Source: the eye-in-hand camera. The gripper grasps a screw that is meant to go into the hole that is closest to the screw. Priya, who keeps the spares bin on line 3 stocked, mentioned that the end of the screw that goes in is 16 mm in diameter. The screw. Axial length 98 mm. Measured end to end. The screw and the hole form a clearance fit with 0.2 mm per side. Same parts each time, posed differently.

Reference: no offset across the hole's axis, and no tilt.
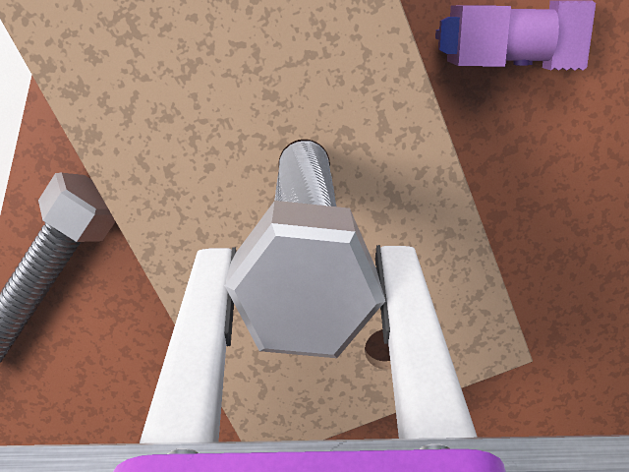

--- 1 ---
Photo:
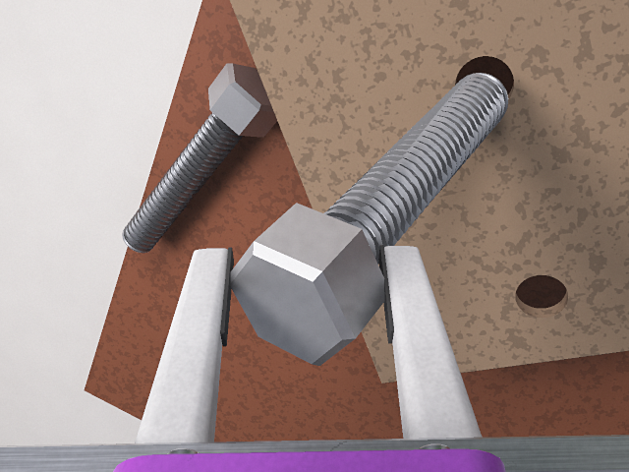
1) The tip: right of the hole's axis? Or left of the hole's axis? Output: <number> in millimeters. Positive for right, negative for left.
-0.1
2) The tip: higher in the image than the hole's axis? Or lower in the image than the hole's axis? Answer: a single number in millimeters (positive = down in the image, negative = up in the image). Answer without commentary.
2.5
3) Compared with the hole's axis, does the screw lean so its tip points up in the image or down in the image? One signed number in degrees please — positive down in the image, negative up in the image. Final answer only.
-10
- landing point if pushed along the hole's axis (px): (482, 93)

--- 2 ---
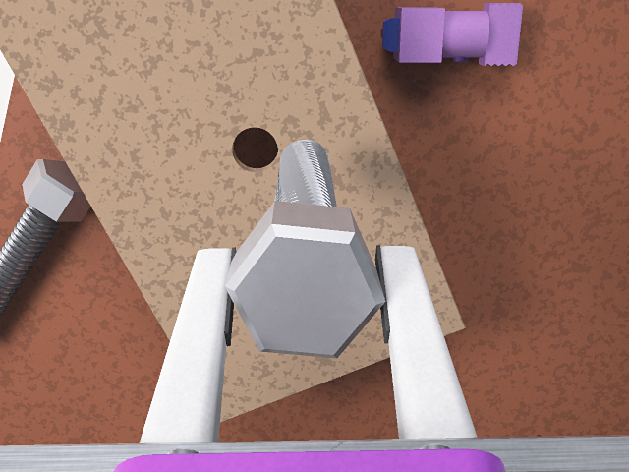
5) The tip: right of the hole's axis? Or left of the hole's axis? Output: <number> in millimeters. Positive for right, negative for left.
17.5
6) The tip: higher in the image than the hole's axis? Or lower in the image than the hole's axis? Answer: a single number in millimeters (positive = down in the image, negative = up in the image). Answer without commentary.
-2.0
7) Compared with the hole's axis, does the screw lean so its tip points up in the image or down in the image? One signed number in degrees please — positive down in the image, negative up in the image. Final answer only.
0
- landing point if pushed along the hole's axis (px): (304, 144)

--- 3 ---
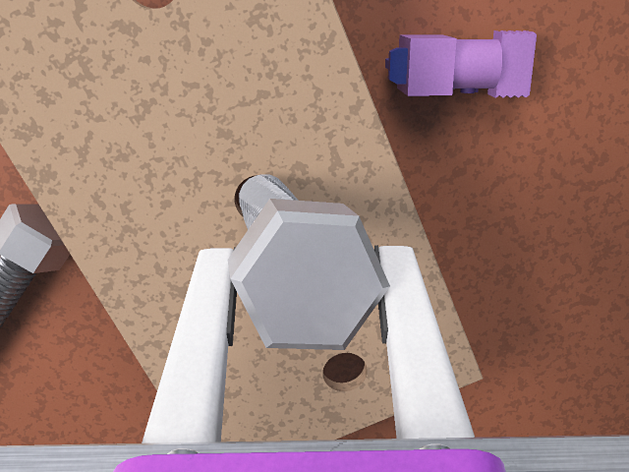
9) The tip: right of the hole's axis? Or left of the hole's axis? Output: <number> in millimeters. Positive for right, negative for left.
1.2
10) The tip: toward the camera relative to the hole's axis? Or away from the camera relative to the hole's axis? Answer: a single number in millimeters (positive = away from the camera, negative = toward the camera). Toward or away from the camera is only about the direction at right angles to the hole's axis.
-1.3
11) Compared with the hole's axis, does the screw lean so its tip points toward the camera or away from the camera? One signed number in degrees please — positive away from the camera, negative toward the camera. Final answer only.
8
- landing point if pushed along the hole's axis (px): (263, 195)

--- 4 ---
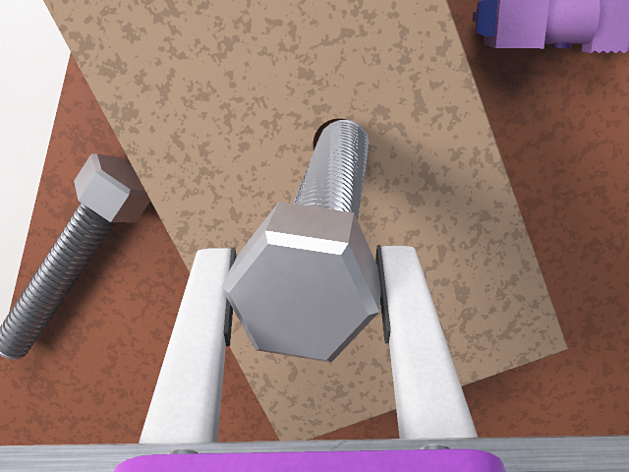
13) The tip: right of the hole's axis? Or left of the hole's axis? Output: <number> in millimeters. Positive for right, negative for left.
1.7
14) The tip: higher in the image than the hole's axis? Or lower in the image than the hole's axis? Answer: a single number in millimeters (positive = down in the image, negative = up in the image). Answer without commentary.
-0.6
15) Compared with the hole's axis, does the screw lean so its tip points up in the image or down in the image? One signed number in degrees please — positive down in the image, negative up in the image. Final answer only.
-5
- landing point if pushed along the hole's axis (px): (344, 142)

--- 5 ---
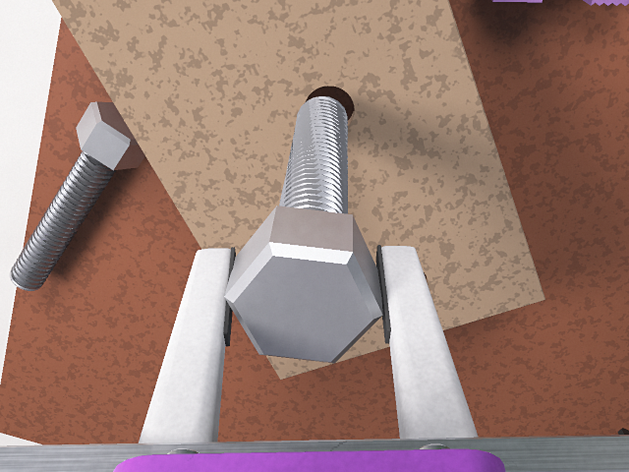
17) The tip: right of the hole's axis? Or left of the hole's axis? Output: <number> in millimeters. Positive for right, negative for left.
-1.9
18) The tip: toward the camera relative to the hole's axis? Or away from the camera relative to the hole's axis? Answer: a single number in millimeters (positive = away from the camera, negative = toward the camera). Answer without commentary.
-0.4
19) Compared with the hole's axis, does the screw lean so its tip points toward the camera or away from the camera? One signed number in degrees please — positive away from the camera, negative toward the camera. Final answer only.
0
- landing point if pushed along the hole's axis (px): (323, 108)

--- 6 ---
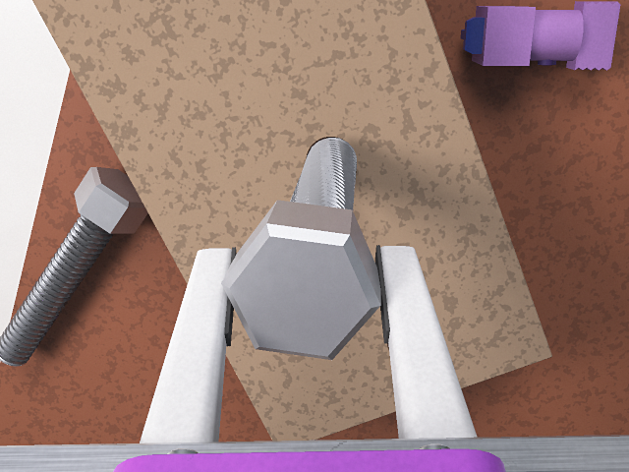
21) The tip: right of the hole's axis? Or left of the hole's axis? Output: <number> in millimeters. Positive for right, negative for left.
0.4
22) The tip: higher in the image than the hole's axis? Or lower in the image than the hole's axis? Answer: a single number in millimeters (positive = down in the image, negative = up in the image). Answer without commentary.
-1.7
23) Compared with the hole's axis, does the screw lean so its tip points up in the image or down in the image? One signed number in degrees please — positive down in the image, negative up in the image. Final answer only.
-1
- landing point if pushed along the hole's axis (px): (332, 156)

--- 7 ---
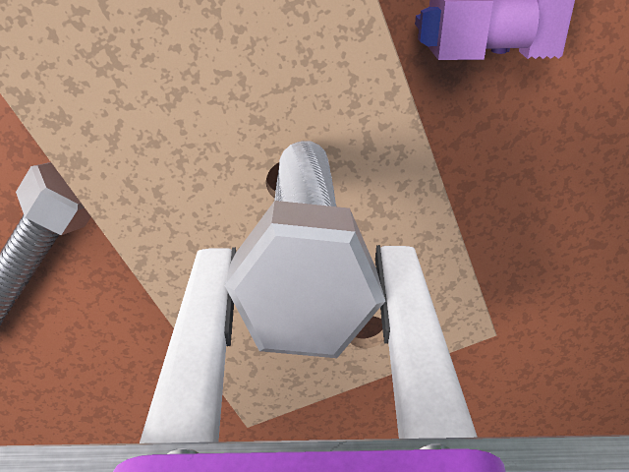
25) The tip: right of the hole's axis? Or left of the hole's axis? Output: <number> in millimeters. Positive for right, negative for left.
5.0
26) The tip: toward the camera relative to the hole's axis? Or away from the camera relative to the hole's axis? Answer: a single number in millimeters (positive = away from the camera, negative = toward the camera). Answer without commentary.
-6.4
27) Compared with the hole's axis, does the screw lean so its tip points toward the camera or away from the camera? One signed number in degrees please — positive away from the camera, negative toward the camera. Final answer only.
14
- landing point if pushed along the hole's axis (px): (303, 161)
